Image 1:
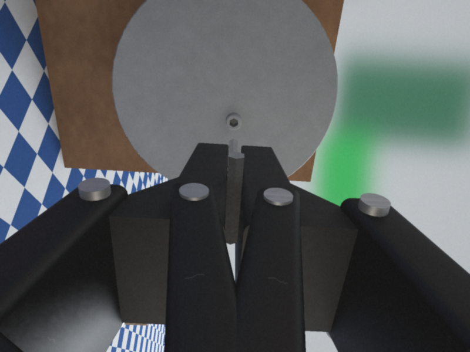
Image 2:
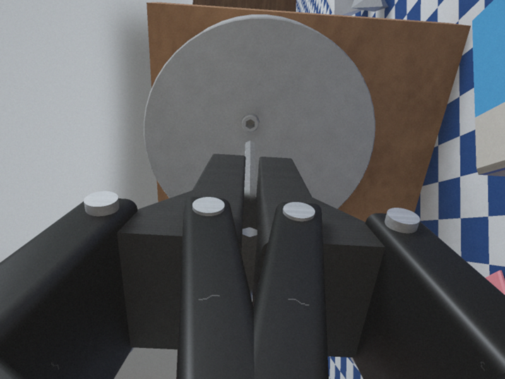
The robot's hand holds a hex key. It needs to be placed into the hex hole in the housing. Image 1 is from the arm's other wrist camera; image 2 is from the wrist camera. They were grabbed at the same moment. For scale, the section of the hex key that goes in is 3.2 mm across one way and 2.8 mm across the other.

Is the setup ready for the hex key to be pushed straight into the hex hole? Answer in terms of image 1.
Yes. It's lined up and straight, so push it straight in.
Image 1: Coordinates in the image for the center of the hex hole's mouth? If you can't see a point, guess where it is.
[233, 122]
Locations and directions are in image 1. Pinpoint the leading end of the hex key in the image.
[233, 142]
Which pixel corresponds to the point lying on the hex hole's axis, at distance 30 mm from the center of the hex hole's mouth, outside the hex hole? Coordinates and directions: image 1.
[233, 154]
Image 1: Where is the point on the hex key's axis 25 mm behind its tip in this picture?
[232, 177]
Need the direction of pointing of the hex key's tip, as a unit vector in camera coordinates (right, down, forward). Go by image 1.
[0.01, -0.46, 0.89]
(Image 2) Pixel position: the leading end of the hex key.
[249, 145]
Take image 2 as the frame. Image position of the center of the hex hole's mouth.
[250, 124]
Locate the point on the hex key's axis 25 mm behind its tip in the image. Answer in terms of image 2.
[249, 181]
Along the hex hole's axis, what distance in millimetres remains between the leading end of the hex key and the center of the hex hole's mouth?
20.9 mm
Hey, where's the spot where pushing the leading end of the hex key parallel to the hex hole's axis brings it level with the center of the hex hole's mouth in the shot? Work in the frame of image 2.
[250, 124]
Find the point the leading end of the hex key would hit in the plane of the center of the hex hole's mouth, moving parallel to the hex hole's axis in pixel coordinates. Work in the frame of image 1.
[233, 122]
